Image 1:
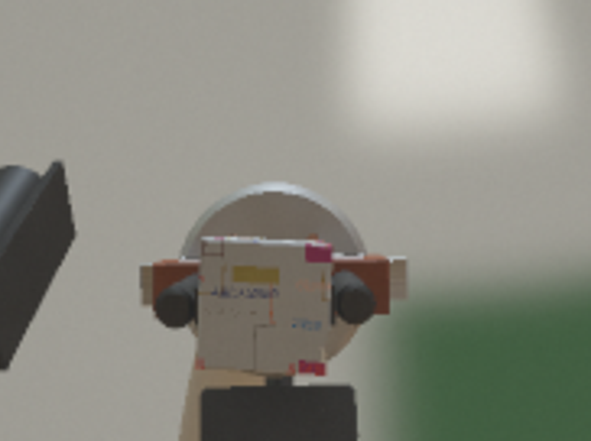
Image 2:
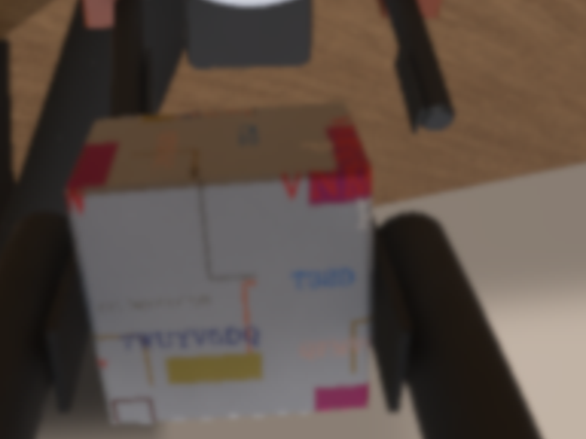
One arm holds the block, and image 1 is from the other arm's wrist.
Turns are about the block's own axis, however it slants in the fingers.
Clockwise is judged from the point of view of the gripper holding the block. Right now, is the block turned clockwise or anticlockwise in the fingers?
anticlockwise
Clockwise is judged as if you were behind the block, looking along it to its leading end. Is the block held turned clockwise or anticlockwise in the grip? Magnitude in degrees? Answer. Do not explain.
4.4° anticlockwise
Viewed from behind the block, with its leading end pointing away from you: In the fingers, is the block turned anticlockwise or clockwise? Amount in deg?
4.4° anticlockwise
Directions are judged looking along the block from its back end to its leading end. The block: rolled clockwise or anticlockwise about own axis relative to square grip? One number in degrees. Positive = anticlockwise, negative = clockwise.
4.4
